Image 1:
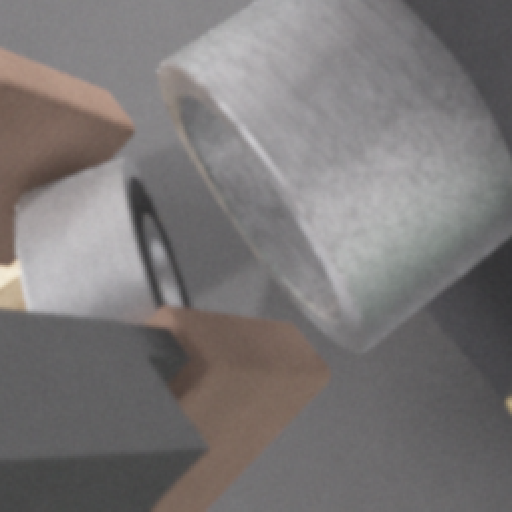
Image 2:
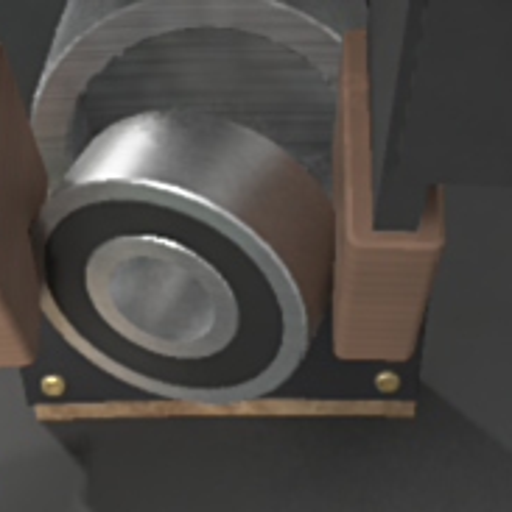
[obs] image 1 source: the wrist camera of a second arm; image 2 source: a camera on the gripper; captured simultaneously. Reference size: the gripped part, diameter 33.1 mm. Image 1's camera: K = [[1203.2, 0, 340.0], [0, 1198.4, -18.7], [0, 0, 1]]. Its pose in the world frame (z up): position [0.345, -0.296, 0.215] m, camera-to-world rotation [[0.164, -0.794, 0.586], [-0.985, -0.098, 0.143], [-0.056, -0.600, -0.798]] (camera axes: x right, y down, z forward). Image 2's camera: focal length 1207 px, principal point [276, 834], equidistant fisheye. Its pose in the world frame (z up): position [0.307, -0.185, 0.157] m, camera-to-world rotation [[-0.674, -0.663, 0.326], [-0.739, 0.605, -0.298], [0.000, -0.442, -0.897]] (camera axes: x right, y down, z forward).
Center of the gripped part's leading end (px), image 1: [168, 284]
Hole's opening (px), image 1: [256, 209]
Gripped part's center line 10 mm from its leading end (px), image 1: [90, 312]
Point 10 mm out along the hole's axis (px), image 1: [189, 257]
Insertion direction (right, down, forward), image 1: [0.78, -0.52, 0.34]
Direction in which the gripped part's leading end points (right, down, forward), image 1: [0.94, -0.33, 0.08]
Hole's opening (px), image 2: [209, 149]
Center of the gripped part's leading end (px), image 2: [206, 227]
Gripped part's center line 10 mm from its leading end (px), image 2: [171, 282]
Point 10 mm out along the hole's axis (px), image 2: [205, 193]
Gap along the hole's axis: 13.6 mm
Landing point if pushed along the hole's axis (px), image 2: [211, 167]
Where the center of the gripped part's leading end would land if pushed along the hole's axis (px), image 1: [258, 219]
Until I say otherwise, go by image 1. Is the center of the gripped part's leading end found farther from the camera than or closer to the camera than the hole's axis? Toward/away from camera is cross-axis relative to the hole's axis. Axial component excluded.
Farther
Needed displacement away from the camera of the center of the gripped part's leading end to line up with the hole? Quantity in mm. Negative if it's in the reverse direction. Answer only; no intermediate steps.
-2.3
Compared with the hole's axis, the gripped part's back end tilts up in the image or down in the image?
Up
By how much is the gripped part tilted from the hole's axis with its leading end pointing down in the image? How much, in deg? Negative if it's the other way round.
+16
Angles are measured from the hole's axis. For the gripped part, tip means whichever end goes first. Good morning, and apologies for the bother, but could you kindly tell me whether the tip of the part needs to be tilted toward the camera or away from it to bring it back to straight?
Away
